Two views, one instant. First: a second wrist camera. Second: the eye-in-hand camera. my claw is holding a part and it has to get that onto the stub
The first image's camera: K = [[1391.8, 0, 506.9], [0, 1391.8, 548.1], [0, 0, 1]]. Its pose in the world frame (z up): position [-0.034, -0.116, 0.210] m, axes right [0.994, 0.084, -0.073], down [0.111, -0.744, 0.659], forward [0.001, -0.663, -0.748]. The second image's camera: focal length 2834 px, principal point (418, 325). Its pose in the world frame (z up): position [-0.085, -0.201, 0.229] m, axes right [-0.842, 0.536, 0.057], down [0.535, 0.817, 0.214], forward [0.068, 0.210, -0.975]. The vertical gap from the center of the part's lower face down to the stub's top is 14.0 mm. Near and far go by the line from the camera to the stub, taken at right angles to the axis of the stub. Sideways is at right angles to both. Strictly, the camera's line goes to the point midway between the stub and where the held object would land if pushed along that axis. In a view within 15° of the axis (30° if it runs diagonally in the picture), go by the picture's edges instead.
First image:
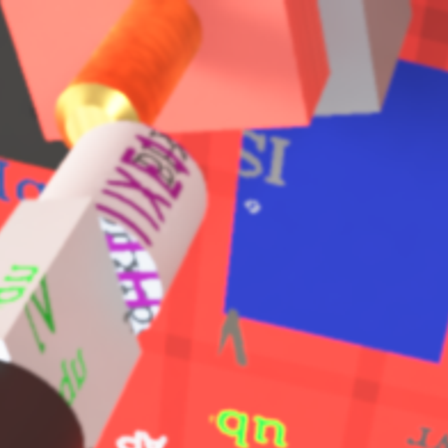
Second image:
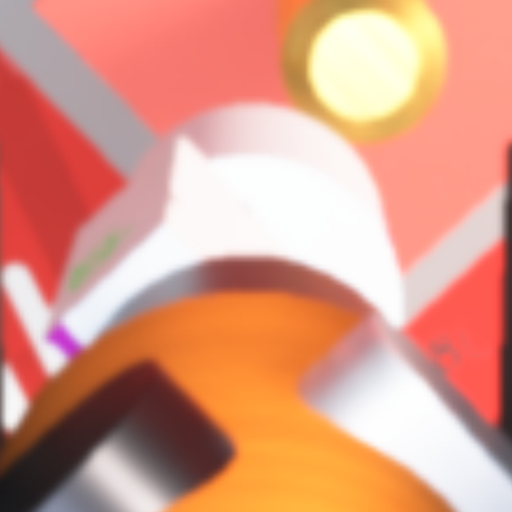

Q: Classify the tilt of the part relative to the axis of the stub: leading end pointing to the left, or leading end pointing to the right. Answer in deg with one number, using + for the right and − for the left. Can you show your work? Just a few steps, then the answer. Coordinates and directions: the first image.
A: Leading end at (138, 186)
30 mm back along its center line: (32, 367)
If it were straight, that would be at (32, 367)
The difference has a component of 0.0 px to the left
At about 13.85 px/mm, that's 0.0 / 13.85 = 0.0 mm
Its rear end leans asin(0.0 / 30) = 0° that way
Final answer: 0
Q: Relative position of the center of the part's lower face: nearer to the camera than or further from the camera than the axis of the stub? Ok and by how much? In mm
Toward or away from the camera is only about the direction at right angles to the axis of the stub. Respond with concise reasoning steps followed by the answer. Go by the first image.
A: Leading end at (138, 186), stub at (93, 132)
Gap along the axis ≈ 14.0 mm
Pushed straight on, it lands at (176, 121)
Its miss has a component of 55.7 px nearer to the camera
Scale that way ≈ 8.58 px/mm
Offset = 55.7 / 8.58 = 6.5 mm
Final answer: 6.5 mm nearer
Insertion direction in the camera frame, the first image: [0.07, -0.66, 0.75]
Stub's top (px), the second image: (364, 66)
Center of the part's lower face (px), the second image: (250, 235)
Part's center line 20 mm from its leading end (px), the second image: (249, 323)
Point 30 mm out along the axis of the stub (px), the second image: (391, 153)
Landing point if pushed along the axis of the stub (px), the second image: (250, 187)
